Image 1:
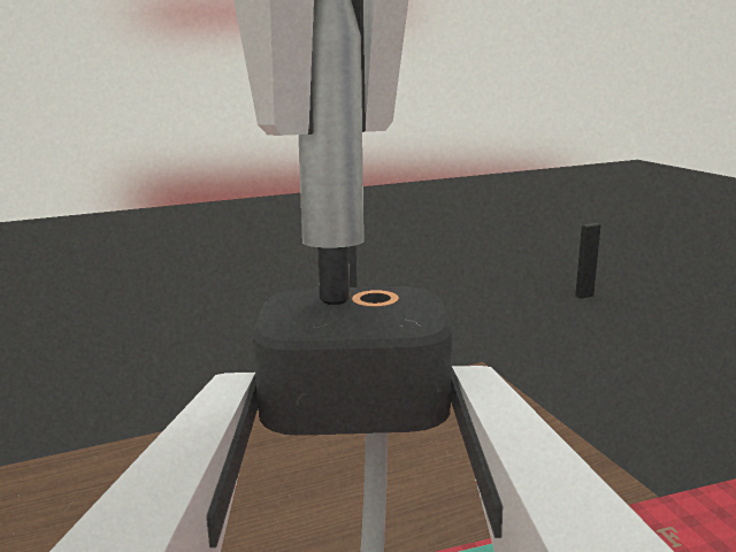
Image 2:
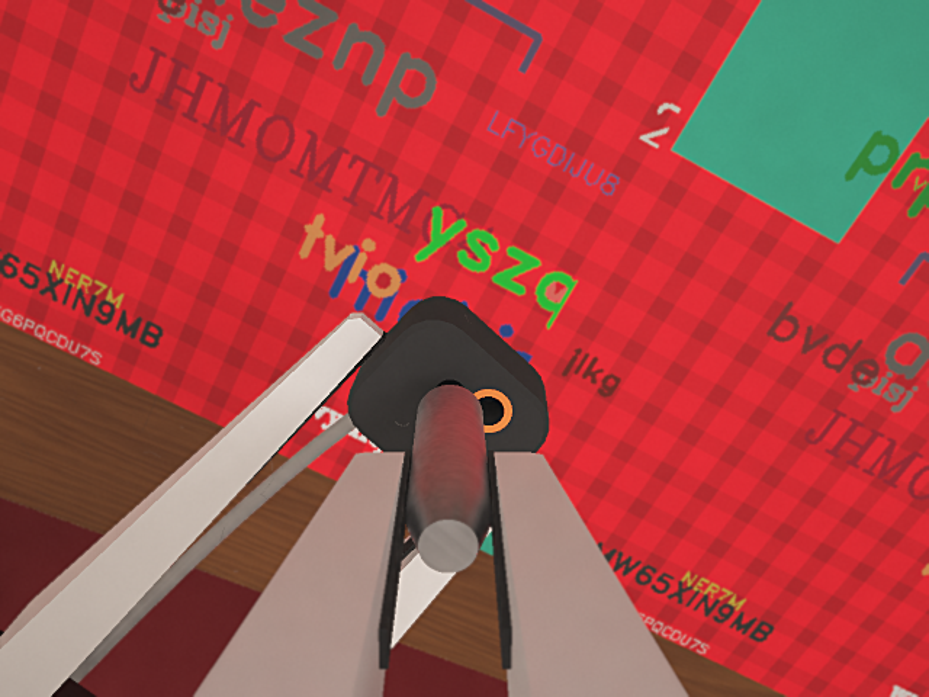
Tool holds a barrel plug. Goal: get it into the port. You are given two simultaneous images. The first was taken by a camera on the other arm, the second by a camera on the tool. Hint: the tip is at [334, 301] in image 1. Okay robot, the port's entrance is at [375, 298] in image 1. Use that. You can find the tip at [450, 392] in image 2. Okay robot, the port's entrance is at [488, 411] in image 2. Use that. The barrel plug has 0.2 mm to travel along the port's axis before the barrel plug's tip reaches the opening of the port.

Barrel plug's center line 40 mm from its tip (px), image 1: [328, 68]
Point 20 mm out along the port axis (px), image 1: [373, 189]
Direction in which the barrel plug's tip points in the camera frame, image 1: [0.01, 0.97, 0.24]
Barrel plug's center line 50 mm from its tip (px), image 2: [448, 538]
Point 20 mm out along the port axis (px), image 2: [486, 463]
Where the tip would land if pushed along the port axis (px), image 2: [450, 392]
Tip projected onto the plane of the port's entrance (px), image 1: [334, 303]
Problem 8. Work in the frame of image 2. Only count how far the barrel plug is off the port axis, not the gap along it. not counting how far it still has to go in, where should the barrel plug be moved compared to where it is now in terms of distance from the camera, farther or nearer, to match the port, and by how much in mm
farther, 3 mm
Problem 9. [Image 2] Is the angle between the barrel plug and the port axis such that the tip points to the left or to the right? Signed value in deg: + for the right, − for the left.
-3
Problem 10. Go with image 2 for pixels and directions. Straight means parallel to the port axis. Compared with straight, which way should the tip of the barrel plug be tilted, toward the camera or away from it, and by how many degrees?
Toward the camera, 3°
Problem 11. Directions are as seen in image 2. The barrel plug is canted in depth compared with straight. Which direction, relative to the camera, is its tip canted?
Away from the camera
